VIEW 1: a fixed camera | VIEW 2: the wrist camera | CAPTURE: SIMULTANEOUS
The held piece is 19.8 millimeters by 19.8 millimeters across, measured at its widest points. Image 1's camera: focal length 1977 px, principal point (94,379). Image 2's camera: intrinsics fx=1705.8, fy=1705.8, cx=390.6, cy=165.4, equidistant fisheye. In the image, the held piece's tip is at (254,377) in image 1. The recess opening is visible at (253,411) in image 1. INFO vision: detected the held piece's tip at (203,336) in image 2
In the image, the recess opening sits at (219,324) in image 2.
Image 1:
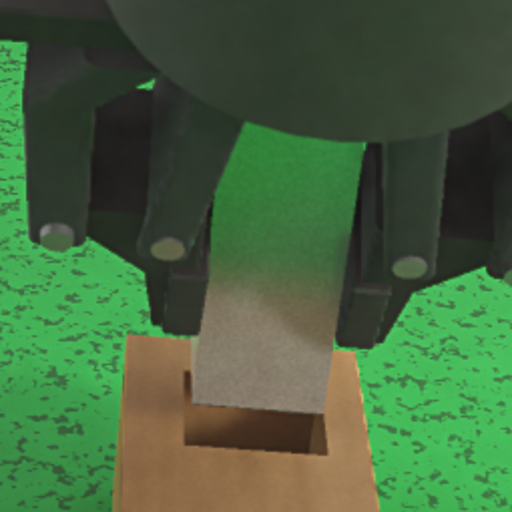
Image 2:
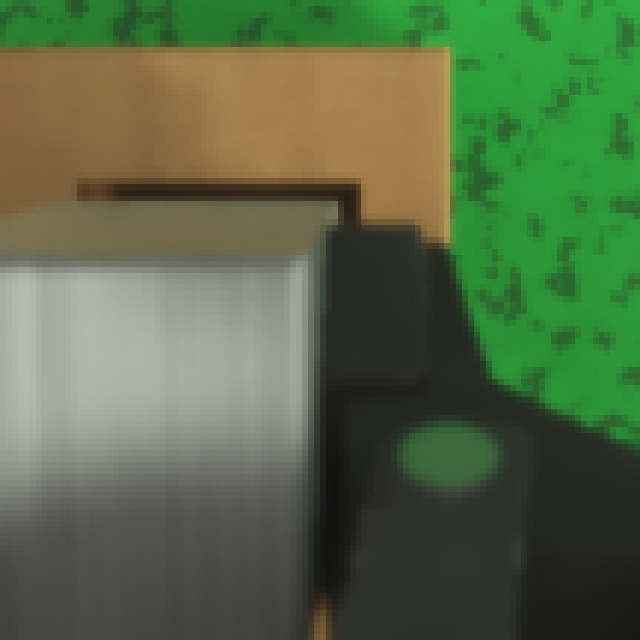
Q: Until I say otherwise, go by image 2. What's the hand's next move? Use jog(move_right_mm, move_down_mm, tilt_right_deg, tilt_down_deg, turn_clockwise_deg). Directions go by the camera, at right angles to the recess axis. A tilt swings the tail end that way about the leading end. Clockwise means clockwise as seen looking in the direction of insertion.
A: jog(0.6, -0.1, 0, 0, 0)
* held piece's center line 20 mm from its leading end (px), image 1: (269,263)
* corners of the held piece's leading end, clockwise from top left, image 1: (194,342), (311,351), (318,414), (195,405)
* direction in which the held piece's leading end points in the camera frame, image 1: [-0.07, 0.85, 0.52]
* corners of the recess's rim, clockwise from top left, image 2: (76,181), (362,181), (363,466), (81,463)
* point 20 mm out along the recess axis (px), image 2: (188,361)
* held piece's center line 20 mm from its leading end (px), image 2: (168,377)
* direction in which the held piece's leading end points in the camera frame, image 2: [0.00, -0.03, 1.00]
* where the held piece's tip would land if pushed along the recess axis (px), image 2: (212,325)
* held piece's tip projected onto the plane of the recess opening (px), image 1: (250,411)
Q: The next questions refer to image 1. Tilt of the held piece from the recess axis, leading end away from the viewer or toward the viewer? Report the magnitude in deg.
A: 0°
